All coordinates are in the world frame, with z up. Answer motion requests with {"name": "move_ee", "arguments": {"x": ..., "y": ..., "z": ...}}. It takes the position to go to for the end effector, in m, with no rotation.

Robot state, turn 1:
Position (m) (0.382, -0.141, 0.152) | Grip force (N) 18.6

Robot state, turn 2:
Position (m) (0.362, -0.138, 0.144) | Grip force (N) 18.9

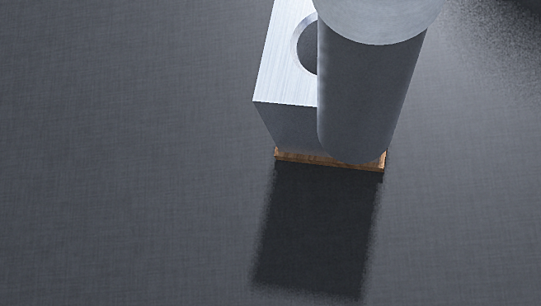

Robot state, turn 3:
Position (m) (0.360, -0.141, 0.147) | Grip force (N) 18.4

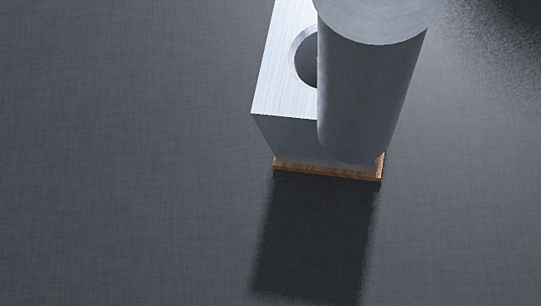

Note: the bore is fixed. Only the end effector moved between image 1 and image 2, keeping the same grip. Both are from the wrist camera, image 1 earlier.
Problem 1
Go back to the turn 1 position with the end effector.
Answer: {"name": "move_ee", "arguments": {"x": 0.382, "y": -0.141, "z": 0.152}}
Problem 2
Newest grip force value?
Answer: 18.4 N
